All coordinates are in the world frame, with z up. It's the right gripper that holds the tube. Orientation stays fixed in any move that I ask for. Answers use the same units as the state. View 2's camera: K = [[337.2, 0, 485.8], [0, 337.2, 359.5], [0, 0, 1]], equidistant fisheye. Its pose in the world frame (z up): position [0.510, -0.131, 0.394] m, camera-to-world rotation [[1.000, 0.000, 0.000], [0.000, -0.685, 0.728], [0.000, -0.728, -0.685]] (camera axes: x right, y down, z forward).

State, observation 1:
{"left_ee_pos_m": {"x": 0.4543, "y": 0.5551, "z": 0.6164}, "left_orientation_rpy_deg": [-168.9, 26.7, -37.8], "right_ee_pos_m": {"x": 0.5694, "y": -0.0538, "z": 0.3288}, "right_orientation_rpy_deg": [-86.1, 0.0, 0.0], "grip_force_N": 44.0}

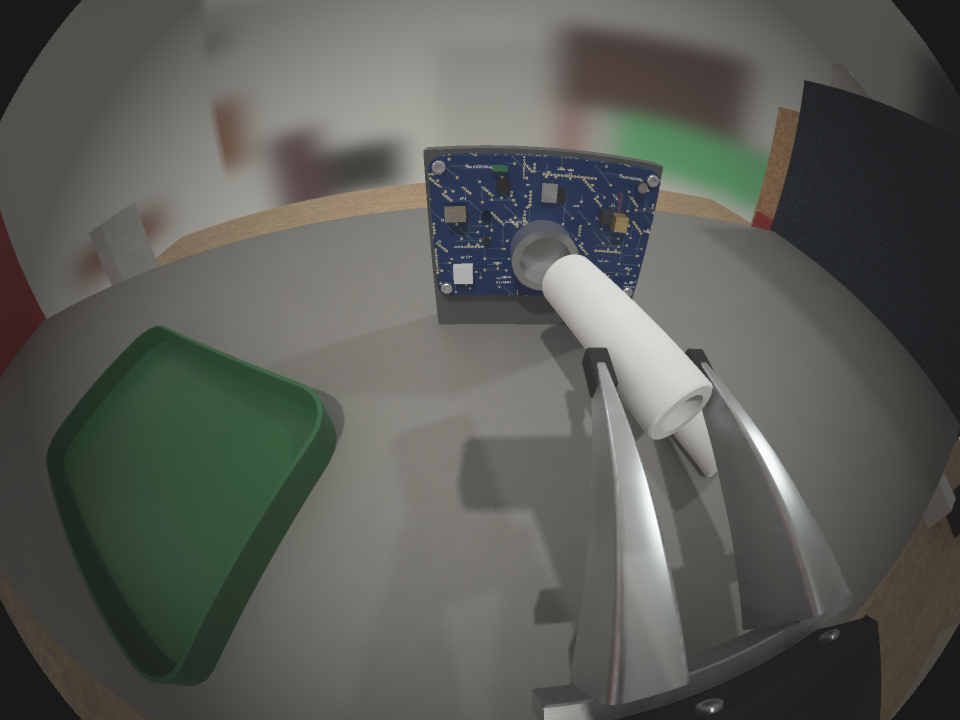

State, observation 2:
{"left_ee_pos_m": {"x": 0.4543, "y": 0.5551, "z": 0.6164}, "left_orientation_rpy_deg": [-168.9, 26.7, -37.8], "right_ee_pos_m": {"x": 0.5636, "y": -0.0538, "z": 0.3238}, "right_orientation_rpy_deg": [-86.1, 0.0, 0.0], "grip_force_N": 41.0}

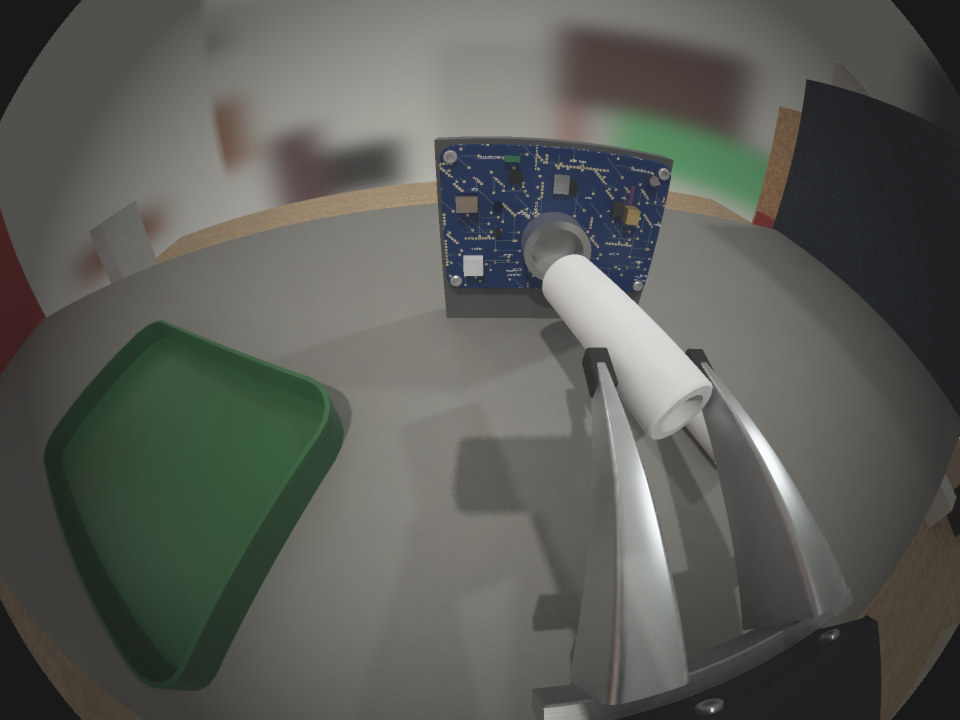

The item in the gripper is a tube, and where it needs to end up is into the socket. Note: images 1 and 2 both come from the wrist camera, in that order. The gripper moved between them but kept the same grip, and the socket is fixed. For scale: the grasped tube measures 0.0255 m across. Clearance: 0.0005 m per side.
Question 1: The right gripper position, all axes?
{"x": 0.5636, "y": -0.0538, "z": 0.3238}
